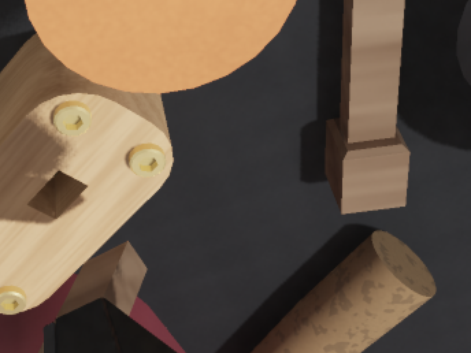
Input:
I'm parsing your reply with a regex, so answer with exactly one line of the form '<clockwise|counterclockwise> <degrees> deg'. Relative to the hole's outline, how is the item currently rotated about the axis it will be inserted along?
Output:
clockwise 17 deg
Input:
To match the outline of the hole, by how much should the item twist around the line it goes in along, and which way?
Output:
Anticlockwise, 17°.
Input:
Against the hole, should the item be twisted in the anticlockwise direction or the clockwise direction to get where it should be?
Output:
anticlockwise
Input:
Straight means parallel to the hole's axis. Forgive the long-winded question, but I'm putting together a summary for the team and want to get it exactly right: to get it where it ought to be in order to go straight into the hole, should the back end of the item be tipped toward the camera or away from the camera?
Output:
Away
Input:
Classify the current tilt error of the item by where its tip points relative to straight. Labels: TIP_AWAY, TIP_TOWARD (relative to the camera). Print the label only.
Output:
TIP_AWAY
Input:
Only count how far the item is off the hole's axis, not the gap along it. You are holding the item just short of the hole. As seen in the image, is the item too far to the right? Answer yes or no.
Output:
Yes
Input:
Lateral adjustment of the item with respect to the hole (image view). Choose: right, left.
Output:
Left
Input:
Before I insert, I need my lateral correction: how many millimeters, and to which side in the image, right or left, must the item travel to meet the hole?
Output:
7.7 mm, left
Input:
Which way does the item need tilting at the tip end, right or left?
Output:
Left
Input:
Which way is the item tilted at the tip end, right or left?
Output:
Right
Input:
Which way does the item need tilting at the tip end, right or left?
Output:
Left
